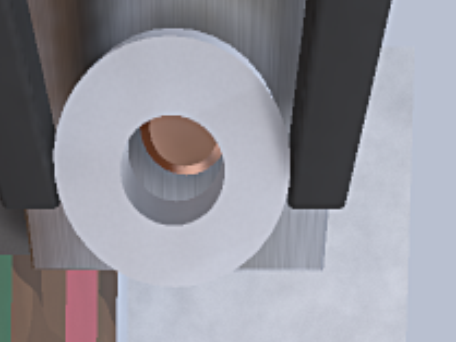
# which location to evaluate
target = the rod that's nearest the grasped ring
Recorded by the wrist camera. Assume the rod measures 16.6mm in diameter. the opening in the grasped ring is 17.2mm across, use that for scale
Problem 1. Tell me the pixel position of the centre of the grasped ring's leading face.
(175, 152)
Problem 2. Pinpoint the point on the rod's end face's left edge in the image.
(149, 129)
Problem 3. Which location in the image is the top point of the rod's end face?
(184, 90)
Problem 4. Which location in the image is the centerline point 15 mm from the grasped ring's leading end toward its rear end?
(172, 171)
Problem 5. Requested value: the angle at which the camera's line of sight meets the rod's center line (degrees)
10 degrees
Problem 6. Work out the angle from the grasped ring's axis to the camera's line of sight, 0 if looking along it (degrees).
11 degrees
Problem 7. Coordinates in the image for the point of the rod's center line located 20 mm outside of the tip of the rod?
(180, 152)
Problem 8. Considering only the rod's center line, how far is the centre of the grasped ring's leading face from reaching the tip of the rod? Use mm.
Unclear from nearly end-on: about 0 to 11 mm. A side view would settle it.
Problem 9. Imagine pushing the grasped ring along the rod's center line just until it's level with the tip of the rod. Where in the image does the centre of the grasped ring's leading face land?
(176, 148)
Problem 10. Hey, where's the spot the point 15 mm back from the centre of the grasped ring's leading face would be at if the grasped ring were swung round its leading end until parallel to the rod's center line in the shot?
(171, 170)
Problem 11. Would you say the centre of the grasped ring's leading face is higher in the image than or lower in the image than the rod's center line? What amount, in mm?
lower, 3 mm
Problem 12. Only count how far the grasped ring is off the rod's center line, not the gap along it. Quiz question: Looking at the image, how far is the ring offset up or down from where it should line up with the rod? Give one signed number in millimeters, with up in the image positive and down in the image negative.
-3 mm
